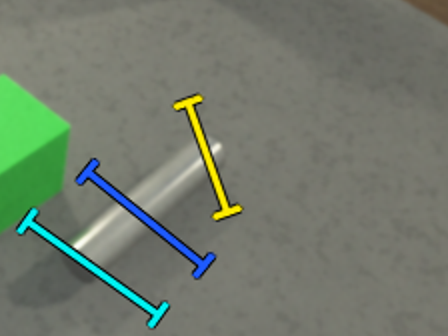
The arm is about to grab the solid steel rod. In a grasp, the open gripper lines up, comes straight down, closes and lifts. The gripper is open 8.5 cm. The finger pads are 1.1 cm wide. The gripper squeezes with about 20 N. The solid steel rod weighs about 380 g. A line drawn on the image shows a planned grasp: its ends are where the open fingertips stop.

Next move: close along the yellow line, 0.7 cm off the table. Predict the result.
It slips out as the fingers close.
